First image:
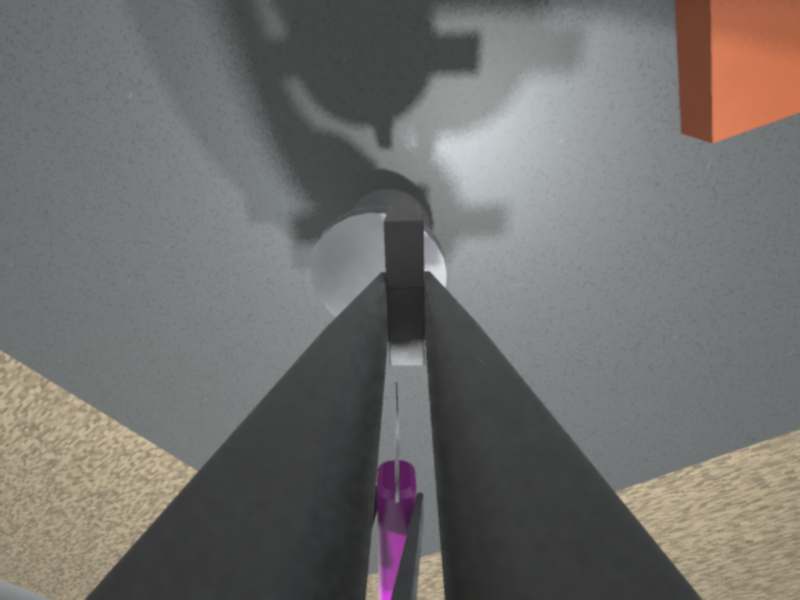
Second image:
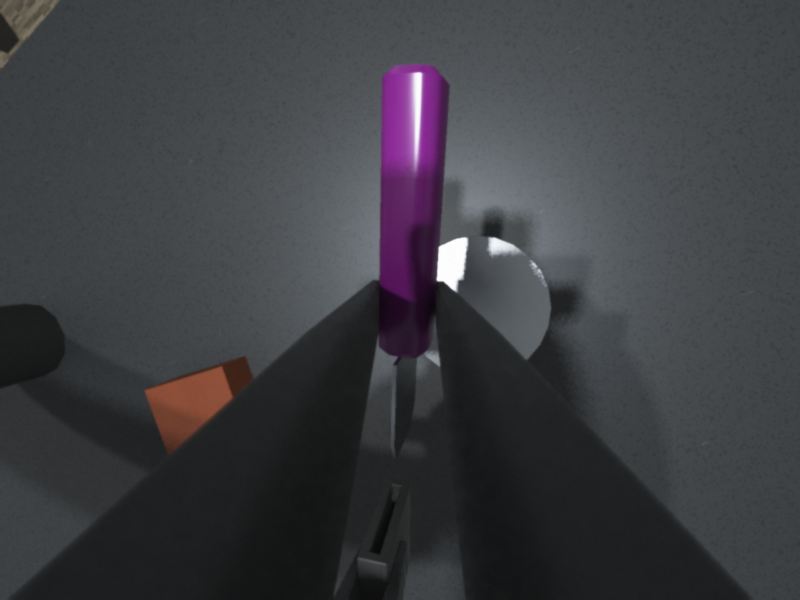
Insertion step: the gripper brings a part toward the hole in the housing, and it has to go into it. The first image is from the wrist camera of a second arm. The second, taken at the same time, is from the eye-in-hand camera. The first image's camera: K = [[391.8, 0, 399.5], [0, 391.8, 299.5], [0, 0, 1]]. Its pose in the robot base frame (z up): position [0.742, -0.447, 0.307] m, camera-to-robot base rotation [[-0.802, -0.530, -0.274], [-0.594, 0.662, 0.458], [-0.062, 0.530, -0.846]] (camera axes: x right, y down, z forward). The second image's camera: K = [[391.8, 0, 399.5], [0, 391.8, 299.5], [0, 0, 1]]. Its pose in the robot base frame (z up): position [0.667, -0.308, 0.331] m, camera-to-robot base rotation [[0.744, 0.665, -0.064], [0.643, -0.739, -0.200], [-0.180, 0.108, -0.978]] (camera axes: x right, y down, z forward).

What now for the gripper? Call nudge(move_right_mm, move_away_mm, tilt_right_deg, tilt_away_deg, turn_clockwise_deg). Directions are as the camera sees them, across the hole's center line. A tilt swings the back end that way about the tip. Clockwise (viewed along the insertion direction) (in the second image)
nudge(-5.4, -5.4, -2, 0, -3)
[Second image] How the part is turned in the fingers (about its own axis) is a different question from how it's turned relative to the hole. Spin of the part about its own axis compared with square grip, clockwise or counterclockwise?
Clockwise
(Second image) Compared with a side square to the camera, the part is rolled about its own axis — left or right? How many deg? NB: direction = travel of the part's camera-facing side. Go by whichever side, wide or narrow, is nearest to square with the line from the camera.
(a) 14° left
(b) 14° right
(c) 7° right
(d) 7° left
a
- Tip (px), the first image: [396, 395]
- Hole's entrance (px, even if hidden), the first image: [407, 339]
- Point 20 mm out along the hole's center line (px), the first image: [408, 396]
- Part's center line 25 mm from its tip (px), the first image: [396, 455]
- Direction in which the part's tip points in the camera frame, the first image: [0.01, -0.94, -0.35]
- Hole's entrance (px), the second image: [386, 515]
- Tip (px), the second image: [402, 442]
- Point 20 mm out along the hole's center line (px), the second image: [385, 464]
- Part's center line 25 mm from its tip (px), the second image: [405, 372]
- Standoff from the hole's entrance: 23.9 mm
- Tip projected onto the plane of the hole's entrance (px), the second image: [402, 501]
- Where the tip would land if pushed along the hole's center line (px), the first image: [394, 329]
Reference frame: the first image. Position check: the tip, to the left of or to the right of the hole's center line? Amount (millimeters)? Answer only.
Left, 3.7 mm
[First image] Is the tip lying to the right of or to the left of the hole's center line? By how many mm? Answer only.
Left, 3.7 mm
